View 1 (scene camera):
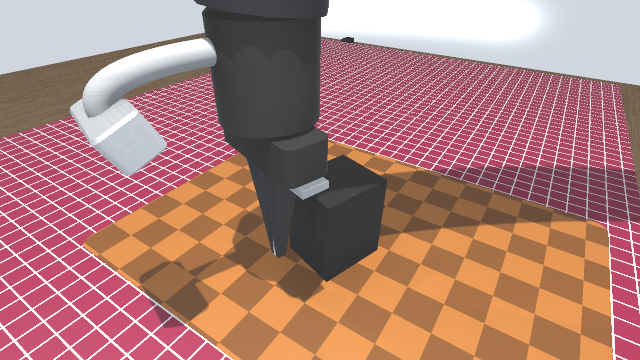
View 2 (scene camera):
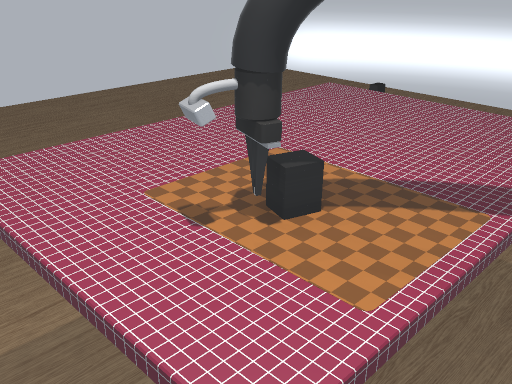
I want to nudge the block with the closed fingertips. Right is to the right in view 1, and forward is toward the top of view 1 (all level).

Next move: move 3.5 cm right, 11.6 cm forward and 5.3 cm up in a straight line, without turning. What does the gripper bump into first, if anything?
The block
